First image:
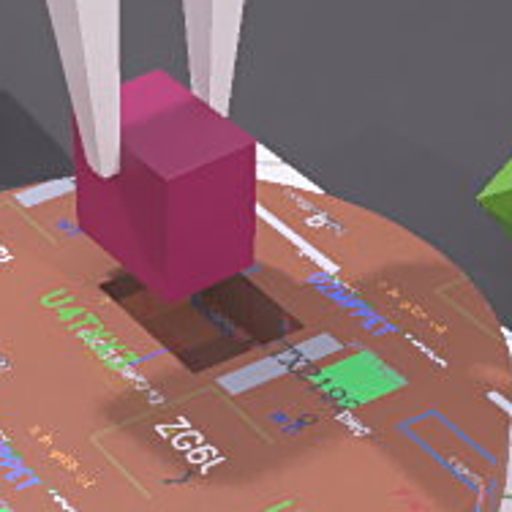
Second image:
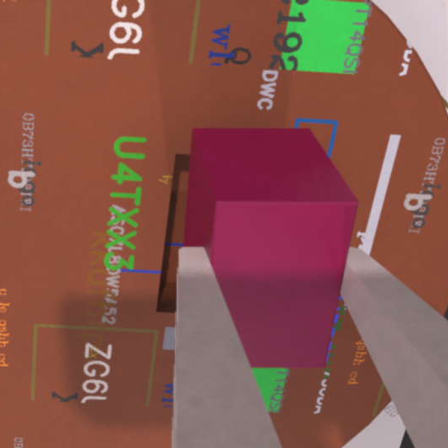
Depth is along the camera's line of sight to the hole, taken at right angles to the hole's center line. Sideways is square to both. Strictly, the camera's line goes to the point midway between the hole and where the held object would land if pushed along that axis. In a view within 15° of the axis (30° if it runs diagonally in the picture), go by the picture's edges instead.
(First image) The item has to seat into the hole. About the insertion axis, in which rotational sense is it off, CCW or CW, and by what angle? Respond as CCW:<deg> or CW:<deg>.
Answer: CCW:4

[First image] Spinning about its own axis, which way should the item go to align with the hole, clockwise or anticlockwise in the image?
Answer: It should go clockwise.

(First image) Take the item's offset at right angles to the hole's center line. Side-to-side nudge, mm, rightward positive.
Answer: 6 mm

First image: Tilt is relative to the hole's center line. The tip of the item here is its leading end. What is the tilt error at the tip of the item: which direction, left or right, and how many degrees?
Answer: Left, 2°

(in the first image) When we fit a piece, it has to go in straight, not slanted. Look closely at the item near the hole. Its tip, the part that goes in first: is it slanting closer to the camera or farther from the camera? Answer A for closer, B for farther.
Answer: B

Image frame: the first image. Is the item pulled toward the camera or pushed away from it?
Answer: pushed

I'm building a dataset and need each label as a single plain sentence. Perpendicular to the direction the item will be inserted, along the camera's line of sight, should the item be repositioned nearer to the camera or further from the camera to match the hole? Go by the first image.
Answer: It should be repositioned nearer to the camera.

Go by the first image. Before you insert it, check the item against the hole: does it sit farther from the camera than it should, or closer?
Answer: Farther
